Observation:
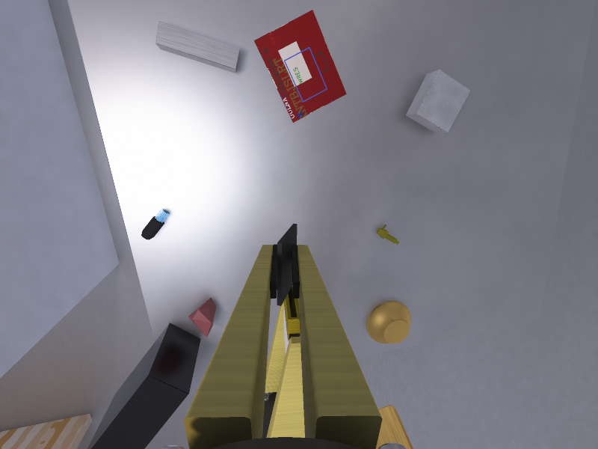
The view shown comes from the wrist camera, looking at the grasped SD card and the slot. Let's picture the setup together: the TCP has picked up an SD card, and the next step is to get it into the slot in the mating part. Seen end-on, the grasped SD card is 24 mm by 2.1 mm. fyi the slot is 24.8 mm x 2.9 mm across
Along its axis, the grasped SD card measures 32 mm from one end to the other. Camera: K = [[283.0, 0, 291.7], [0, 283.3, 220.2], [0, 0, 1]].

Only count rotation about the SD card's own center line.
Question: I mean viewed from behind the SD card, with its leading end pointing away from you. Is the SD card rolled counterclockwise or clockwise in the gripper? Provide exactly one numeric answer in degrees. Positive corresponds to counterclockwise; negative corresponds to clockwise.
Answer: -18

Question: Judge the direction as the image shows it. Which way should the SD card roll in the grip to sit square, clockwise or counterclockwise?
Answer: Counterclockwise

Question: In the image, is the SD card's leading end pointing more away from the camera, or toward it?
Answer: Away

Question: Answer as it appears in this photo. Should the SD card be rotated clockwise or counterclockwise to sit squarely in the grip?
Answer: Counterclockwise
